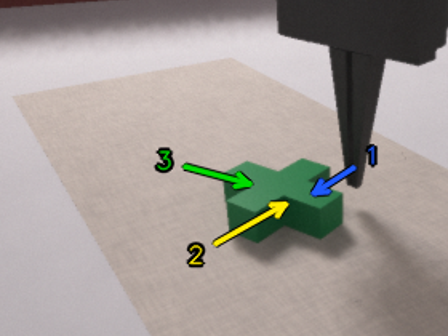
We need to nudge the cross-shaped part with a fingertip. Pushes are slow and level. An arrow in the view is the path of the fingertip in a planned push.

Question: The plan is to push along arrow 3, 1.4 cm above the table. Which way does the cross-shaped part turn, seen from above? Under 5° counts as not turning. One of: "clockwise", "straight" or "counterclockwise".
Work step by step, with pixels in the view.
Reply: The push goes from (185, 166) to (249, 183).
In the view, it goes mostly right.
The center of mass is at (281, 197). Projected to the push's height, it's at (281, 191).
The push's line passes through the center of mass.
Pushing right, through the center of mass, slides it with almost no turn.
Answer: straight
